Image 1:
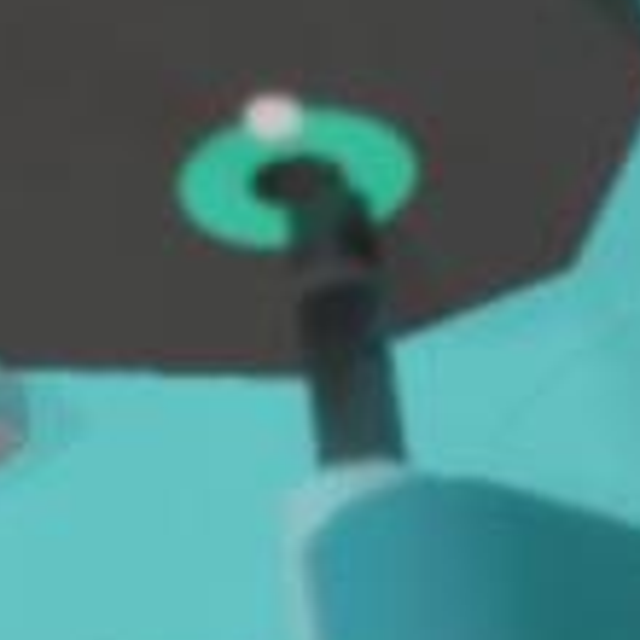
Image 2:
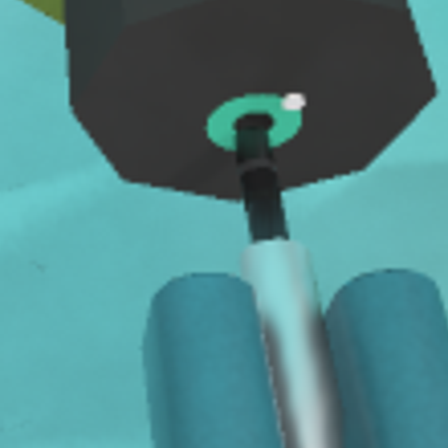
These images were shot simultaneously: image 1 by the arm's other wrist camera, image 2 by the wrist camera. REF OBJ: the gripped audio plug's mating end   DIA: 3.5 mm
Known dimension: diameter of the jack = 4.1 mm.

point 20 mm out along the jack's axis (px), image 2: [291, 312]
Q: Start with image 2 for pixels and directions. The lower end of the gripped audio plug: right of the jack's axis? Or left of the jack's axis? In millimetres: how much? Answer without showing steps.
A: 0 mm
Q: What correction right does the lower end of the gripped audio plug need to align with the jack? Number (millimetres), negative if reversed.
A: 0
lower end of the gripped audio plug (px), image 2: [250, 133]
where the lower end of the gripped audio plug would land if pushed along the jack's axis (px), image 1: [324, 192]
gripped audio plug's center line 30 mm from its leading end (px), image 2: [305, 432]
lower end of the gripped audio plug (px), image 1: [324, 196]
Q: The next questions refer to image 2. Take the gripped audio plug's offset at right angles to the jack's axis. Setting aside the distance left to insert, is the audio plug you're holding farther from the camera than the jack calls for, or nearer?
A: Farther
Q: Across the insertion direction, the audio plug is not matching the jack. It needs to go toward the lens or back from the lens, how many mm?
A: Toward the lens, 1 mm.
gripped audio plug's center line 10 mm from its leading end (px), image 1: [355, 413]
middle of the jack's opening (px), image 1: [296, 180]
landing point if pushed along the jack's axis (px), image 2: [250, 132]
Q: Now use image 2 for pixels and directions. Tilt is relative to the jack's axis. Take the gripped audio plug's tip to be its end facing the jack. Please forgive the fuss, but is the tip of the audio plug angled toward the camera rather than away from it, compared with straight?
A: No
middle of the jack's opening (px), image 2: [253, 123]
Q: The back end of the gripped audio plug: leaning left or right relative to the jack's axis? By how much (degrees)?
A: 0°
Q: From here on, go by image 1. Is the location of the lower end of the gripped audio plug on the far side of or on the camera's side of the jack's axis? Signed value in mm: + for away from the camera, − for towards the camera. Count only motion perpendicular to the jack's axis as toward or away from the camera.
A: +1
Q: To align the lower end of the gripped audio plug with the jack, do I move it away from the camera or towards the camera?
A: towards
